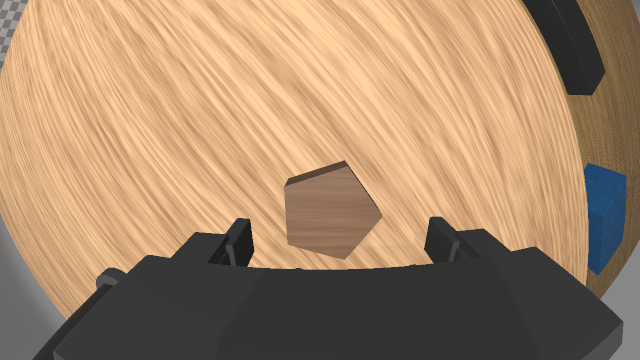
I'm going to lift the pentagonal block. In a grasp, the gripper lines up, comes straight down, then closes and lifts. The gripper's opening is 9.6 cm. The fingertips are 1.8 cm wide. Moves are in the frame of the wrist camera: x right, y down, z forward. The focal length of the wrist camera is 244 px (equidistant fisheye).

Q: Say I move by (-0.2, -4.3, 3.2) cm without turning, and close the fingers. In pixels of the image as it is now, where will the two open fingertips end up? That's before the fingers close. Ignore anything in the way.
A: (262, 161) and (406, 161)

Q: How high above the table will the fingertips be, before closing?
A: 1.0 cm

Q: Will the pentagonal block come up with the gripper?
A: No.
